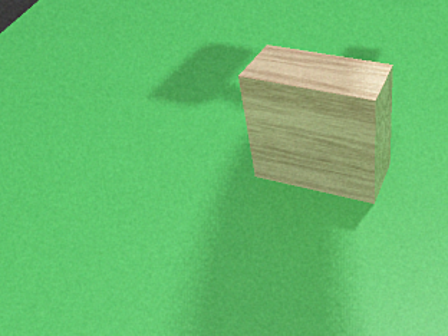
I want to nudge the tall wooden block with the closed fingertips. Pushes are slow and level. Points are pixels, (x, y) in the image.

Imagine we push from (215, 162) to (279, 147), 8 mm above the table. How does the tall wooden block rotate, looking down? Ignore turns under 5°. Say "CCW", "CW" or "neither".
CW
